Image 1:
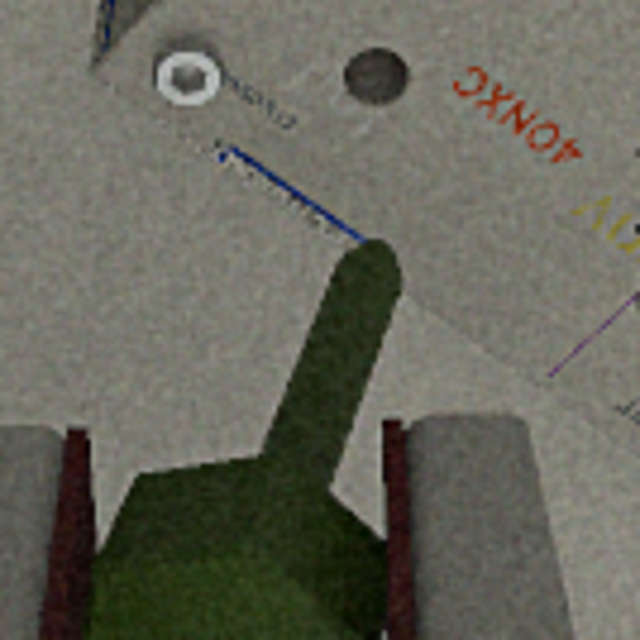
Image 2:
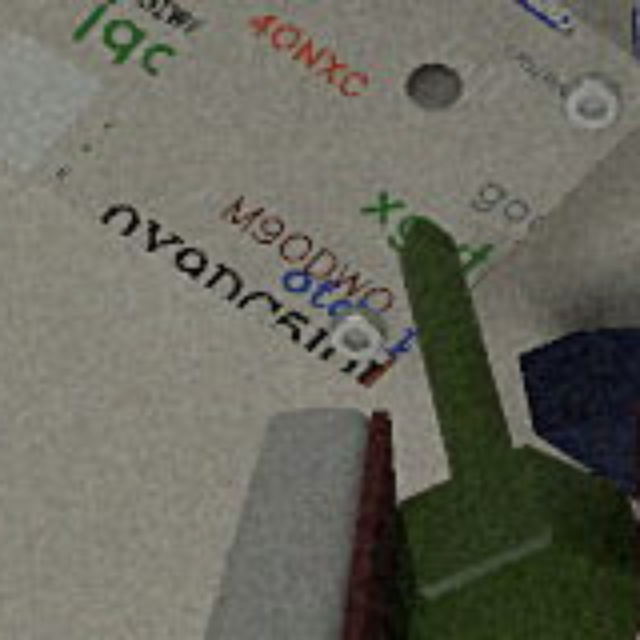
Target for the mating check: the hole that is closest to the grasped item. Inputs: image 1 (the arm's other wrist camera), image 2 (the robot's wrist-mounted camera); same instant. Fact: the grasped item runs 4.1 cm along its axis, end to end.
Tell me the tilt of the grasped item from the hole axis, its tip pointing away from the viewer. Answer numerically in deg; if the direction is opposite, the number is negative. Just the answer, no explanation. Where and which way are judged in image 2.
-1

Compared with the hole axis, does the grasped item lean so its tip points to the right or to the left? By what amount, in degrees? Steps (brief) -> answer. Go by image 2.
Tip at (421, 231)
30 mm back along its center line: (494, 508)
If it were straight, that would be at (391, 502)
The difference has a component of 104.0 px to the right
At about 14.72 px/mm, that's 104.0 / 14.72 = 7.1 mm
Its rear end leans asin(7.1 / 30) = 14° that way, so its tip points to the left
Answer: 14° left

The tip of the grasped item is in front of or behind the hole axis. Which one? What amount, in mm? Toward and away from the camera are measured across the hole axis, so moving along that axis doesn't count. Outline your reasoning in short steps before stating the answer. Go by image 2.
Image 2: tip at (421, 231), hole at (434, 88)
Image 1: tip at (377, 254), hole at (376, 77)
Let g be the gap along the axis, d the offset away from image 2's camera, and s the offset to the right in image 2
s ≈ 0.3 mm
In image 2 it looks 11.5 mm out along the axis: 0.55 g + 0.84 d = 11.5
In image 1 it looks 12.0 mm out along the axis: 0.53 g - 0.84 d - 0.15 s = 12.0
Solving: g = 21.8 mm, d = -0.6 mm
Answer: 0.6 mm in front
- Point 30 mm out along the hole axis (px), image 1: (386, 321)
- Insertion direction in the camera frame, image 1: [-0.03, -0.42, 0.91]
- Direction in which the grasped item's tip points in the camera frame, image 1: [0.20, -0.36, 0.91]
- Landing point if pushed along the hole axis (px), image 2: (438, 83)
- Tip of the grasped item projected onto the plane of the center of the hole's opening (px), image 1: (370, 83)
